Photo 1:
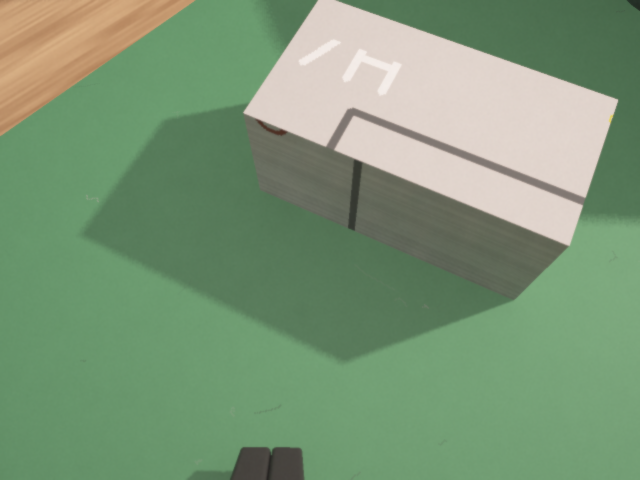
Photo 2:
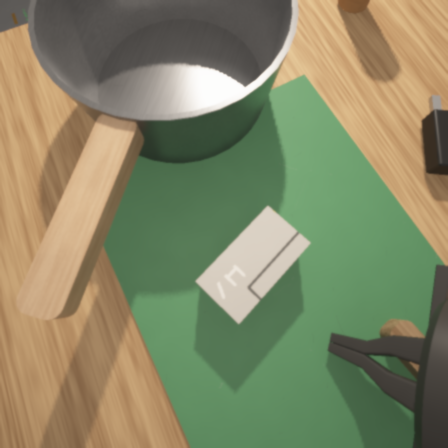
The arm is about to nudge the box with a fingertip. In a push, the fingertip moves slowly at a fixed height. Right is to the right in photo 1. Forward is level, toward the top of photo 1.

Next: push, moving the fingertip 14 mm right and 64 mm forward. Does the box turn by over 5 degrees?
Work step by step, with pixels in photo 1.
The push goes from [271, 467] to [339, 172].
In photo 1, it goes mostly up.
The center of mass is at [418, 150]. Projected to the push's height, it's at [412, 174].
The push's line passes left of the center of mass.
Pushing up, left of the center of mass, turns it clockwise.
Answer: Yes.

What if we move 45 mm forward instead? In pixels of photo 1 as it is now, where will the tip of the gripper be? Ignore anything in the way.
[279, 243]
